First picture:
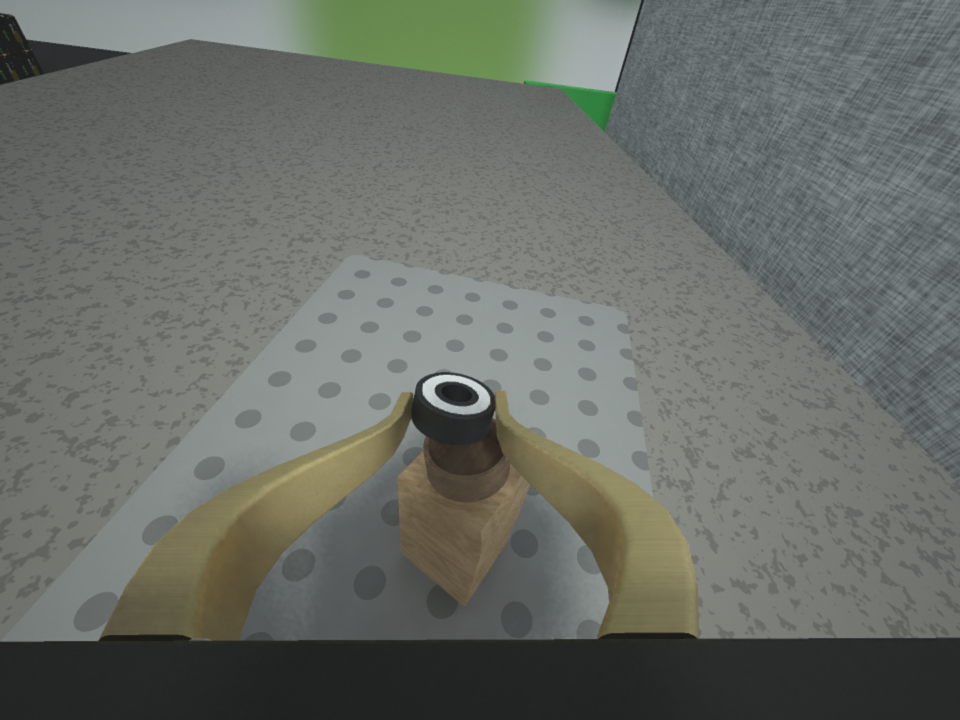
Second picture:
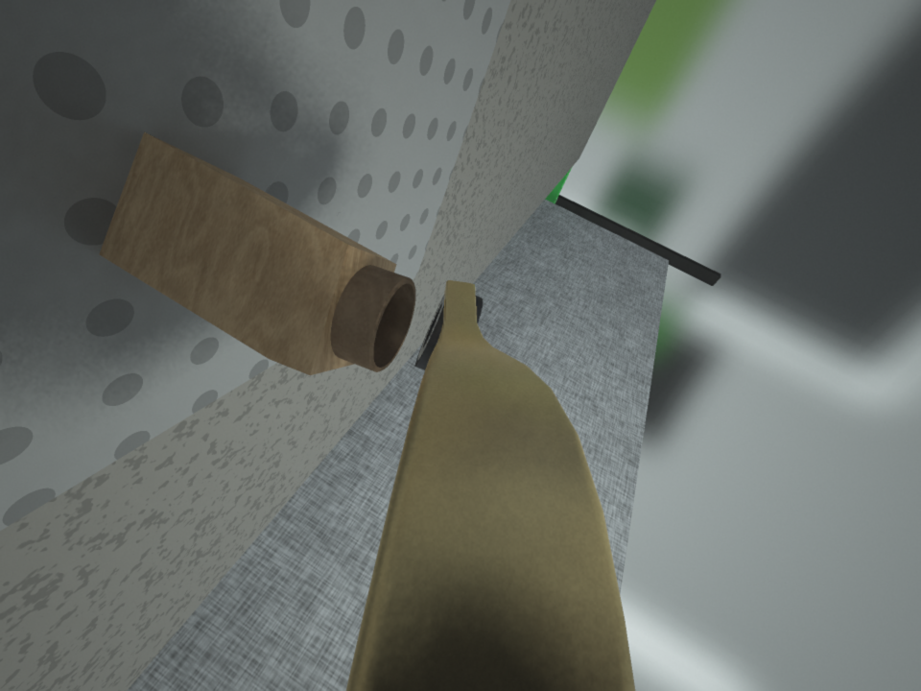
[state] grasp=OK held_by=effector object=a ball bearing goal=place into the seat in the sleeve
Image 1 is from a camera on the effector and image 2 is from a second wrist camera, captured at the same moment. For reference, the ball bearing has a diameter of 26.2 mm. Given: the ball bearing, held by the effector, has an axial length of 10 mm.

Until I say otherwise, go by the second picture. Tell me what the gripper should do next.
Swing the ball bearing's rear end 3° up in the image and 17° closer to the camera, pivoting on its leading end. Move the ball bearing 4.0 mm down in the image and 2.9 mm farther from the camera. Then push it straight in.
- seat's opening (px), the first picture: [467, 442]
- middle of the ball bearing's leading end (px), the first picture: [450, 418]
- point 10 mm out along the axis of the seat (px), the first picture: [465, 422]
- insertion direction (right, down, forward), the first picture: [0.02, 0.79, 0.61]
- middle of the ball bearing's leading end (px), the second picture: [432, 325]
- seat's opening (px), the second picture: [395, 326]
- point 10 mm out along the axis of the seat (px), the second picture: [425, 337]
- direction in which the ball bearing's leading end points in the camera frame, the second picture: [-0.91, -0.39, -0.15]
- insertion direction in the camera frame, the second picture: [-0.93, -0.34, 0.15]
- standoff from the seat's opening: 11.5 mm
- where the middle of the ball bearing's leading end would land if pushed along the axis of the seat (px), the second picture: [397, 312]
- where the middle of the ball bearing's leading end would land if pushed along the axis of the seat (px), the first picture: [452, 441]

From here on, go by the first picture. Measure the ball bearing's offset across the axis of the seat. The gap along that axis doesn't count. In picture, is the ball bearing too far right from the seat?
No

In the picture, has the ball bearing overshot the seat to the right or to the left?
It has overshot to the left.
